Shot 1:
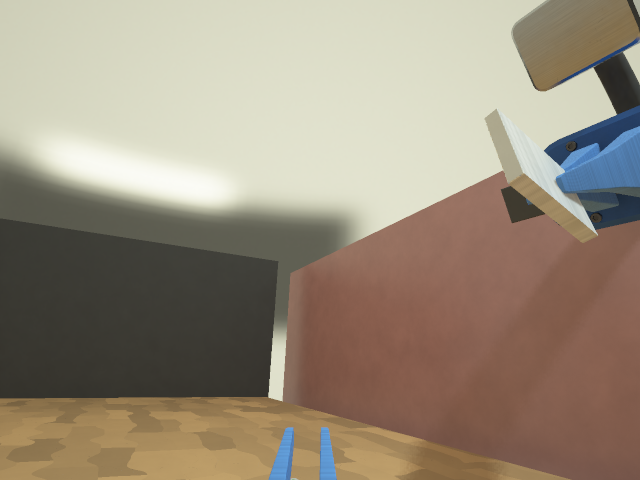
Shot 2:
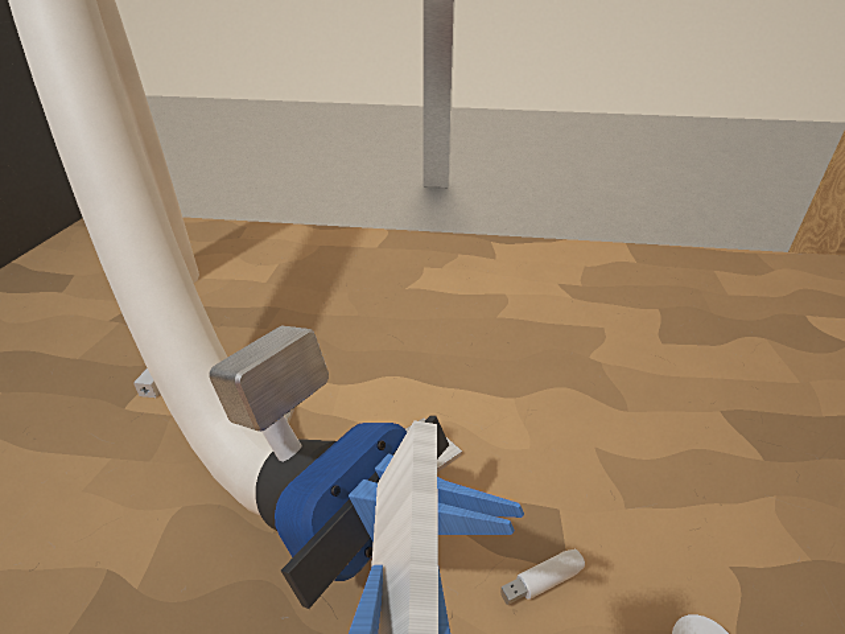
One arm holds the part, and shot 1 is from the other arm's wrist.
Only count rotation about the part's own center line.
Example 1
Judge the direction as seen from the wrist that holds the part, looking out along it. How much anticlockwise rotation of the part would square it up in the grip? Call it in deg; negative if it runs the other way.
18

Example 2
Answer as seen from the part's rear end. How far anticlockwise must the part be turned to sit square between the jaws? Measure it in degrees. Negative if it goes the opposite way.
18

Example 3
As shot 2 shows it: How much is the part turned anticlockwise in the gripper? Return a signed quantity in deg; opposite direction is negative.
-18
